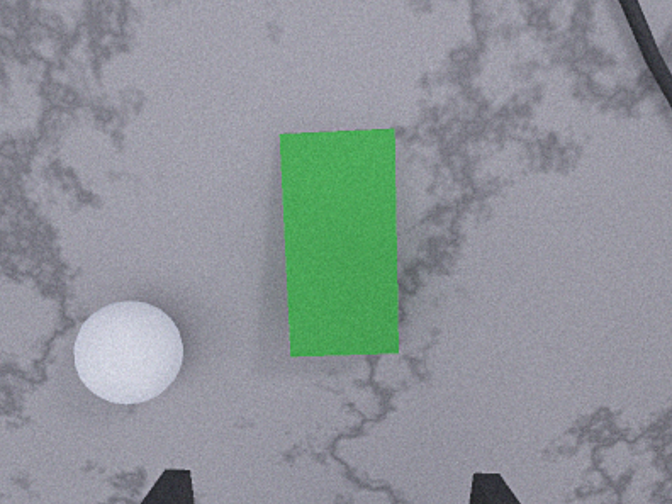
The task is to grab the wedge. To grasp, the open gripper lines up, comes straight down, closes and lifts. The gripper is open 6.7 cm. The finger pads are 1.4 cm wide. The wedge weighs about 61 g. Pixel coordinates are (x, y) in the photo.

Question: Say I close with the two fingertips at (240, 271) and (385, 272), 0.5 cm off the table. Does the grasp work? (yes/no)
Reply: no
